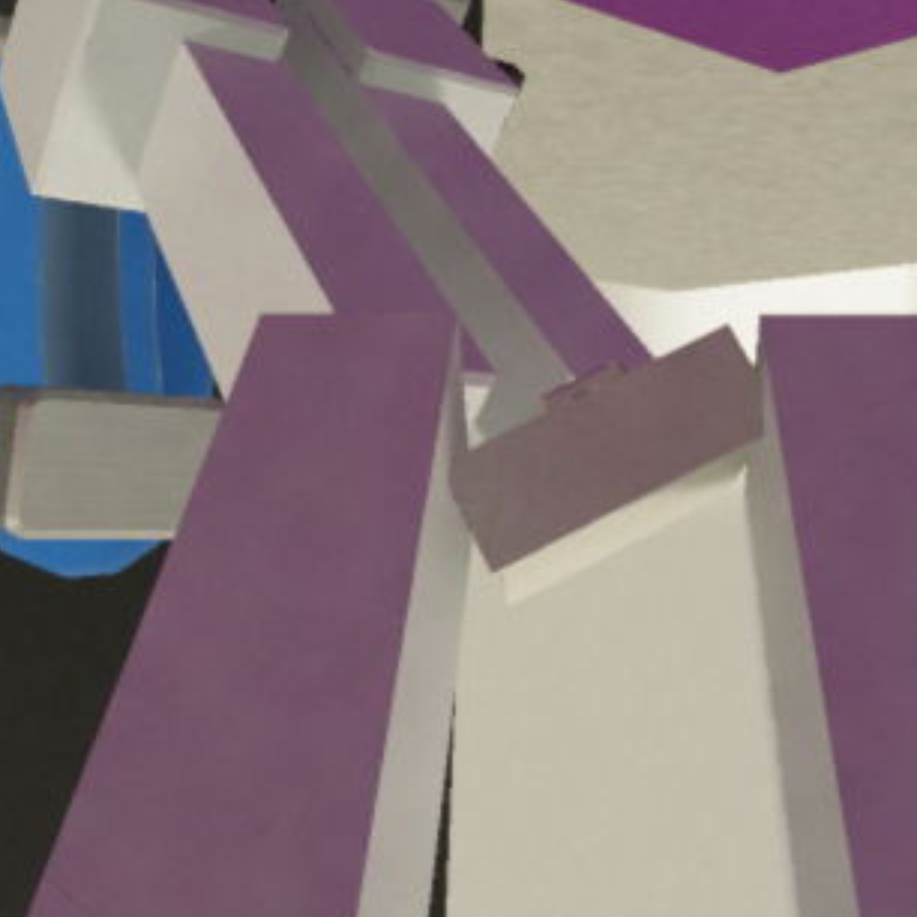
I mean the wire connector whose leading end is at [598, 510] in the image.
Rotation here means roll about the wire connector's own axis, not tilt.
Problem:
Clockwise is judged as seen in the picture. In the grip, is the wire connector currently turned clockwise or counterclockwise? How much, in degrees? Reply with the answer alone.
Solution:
Counterclockwise, 28 degrees
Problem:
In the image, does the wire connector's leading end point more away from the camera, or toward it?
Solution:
Away
